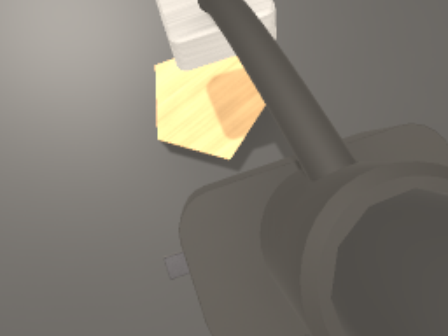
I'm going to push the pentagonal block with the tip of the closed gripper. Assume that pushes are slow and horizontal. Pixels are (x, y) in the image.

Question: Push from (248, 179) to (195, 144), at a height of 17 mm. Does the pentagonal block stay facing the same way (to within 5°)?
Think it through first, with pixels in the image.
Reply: In the image, it goes mostly left.
The center of mass is at (207, 101).
The push's line passes below the center of mass.
Pushing left, below the center of mass, turns it clockwise.
Answer: No
